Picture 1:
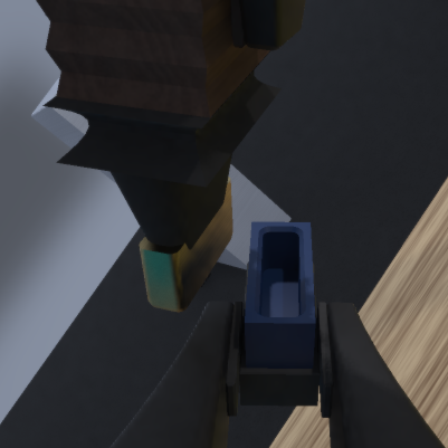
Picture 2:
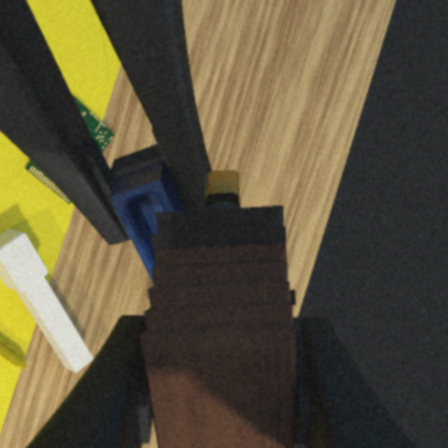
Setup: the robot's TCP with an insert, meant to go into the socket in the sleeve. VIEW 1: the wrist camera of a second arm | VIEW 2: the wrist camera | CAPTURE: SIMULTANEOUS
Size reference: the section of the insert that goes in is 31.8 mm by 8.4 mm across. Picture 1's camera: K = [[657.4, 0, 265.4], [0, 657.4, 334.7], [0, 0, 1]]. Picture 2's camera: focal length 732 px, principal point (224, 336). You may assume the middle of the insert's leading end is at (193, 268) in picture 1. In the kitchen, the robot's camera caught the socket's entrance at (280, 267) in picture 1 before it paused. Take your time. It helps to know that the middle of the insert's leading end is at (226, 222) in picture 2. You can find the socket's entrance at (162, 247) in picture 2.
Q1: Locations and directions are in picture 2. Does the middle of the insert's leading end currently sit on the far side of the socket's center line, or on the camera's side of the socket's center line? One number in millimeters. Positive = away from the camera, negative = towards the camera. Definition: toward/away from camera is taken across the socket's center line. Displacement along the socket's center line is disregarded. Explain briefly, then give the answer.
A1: Picture 2: leading end at (226, 222), socket at (162, 247)
Picture 1: leading end at (193, 268), socket at (280, 267)
Let g be the gap along the axis, d the offset away from picture 2's camera, and s the offset to the right in picture 2
s ≈ 16.8 mm
In picture 2 it looks -9.5 mm out along the axis: 0.49 g + 0.87 d - 0.07 s = -9.5
In picture 1 it looks -0.3 mm out along the axis: 0.8 g + 0.53 d + 0.26 s = -0.3
Solving: g = 0.8 mm, d = -10.0 mm
Final answer: -10.0
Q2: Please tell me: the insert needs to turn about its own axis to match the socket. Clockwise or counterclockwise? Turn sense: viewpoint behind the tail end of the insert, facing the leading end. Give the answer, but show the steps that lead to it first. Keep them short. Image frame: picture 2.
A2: Across its leading end, its midline runs from (211, 223) to (241, 222)
Matched to the socket, that would run from (212, 227) to (240, 218)
So it's rolled about 17° clockwise
Final answer: counterclockwise
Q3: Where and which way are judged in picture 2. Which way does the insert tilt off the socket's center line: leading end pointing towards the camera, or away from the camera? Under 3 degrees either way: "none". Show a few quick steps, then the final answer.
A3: If it were straight, the insert would be seen about 27° from end-on
It's seen about 27° from end-on
Its tail end leans 27 - 27 = 0°
Final answer: none
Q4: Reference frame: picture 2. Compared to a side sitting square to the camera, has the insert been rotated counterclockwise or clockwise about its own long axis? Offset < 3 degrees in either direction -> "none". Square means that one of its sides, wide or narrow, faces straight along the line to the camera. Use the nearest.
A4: counterclockwise
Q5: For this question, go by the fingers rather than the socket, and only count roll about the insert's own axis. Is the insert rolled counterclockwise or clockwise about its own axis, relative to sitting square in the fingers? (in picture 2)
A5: counterclockwise
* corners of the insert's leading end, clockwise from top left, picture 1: (202, 229), (233, 235), (183, 313), (148, 306)
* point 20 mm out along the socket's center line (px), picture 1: (281, 189)
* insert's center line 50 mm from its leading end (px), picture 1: (170, 35)
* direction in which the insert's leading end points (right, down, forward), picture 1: [0.01, 0.74, 0.67]
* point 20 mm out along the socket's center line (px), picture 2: (156, 285)
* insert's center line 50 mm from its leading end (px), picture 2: (224, 330)
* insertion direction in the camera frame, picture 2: [0.01, -0.59, 0.81]
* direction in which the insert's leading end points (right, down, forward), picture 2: [0.01, -0.59, 0.81]
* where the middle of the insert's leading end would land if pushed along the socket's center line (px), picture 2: (226, 221)
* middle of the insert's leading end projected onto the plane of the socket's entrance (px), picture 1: (194, 271)
